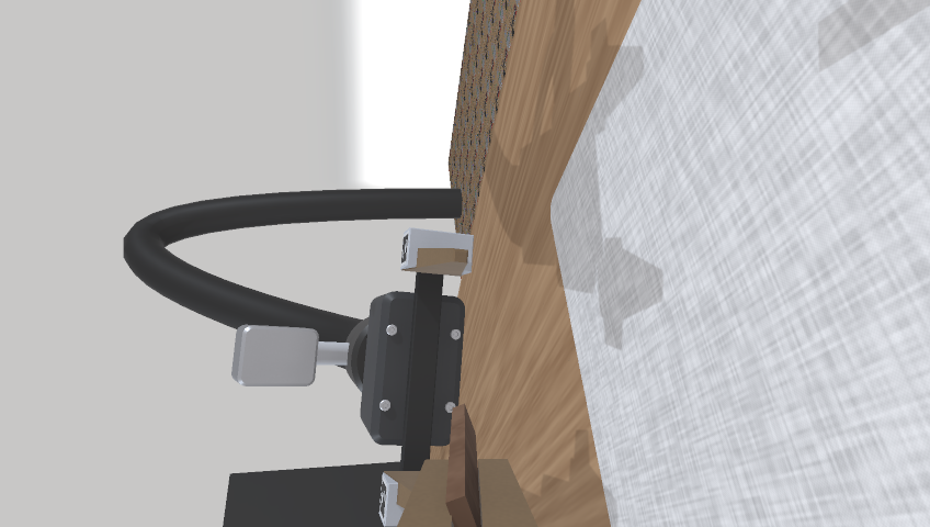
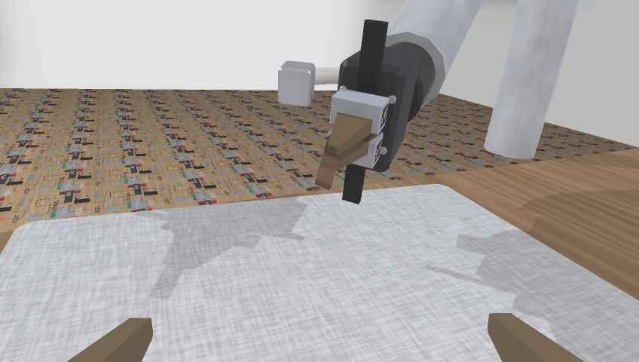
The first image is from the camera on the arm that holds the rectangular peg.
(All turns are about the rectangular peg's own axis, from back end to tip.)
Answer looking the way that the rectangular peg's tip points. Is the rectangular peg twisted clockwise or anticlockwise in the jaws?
anticlockwise

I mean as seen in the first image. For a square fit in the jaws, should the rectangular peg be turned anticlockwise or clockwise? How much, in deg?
clockwise, 19°

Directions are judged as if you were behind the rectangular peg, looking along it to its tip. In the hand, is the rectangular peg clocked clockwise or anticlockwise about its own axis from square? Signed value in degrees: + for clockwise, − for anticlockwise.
-19

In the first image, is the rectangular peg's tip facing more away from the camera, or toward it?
away
